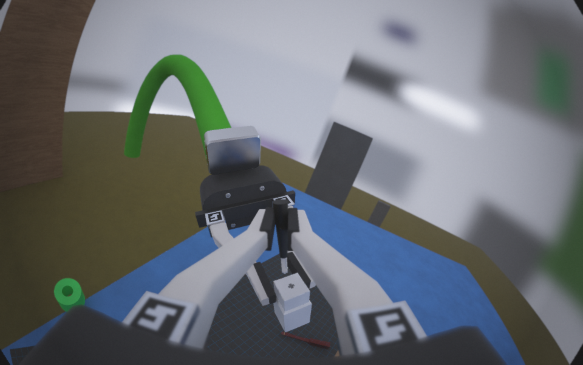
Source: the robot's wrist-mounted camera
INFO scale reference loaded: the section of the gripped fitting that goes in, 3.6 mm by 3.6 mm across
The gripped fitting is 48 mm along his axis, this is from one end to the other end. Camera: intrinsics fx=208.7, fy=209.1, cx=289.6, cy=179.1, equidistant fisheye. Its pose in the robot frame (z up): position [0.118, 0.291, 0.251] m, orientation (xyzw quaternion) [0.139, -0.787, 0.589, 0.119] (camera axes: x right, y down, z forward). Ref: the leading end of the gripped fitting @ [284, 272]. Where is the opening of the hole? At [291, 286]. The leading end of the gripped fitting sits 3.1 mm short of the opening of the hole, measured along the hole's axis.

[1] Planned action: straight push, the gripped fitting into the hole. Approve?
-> No. Tilt the gripped fitting's rear end 14° closer to the camera, pivoting on its leading end. Roll it 24° counterclockwise, as seen from its rear end. Shift the gripped fitting 3.8 mm right and 9.3 mm closer to the camera. Then guide it straight in.
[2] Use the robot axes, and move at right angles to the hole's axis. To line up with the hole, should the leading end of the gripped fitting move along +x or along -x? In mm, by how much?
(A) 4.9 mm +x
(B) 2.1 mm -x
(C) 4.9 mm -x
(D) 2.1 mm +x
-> C
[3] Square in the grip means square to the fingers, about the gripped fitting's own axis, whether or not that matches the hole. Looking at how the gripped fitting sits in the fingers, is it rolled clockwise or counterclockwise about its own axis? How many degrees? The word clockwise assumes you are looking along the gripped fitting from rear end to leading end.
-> Can't tell exactly from this view: probably between 13° clockwise and 39° counterclockwise. A closer look or another angle would help.
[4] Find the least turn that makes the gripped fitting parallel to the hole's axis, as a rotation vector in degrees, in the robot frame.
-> [-12, -3, 5]
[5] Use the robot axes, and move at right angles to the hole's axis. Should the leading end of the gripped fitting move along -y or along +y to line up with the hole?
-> +y
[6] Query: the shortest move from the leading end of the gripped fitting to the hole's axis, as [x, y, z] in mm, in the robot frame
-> [-4.9, 8.7, 0.3]
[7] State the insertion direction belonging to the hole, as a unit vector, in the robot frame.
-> [-0.35, -0.16, -0.92]
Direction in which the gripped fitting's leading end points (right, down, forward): [0.04, 0.98, 0.19]
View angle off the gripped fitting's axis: 54°
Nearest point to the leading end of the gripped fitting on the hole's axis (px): [291, 283]
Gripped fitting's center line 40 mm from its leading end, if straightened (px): [282, 223]
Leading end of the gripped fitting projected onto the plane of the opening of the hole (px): [285, 275]
